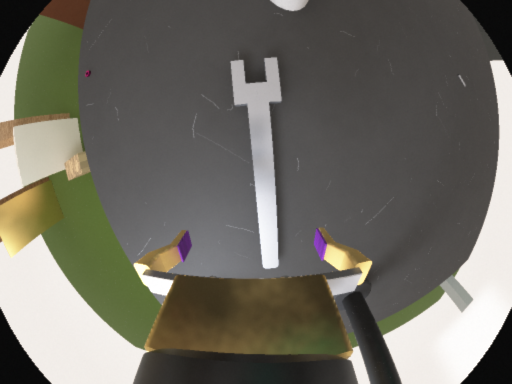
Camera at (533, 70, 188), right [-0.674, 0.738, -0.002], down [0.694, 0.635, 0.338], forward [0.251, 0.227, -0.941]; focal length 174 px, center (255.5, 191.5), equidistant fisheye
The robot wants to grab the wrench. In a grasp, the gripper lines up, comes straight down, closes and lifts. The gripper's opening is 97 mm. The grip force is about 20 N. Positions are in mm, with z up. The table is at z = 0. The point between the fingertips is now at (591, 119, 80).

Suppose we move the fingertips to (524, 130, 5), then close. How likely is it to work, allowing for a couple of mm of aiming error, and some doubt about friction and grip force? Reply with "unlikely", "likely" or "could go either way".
unlikely

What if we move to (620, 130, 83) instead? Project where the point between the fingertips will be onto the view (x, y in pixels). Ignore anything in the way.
(238, 268)

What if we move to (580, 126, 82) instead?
(269, 236)
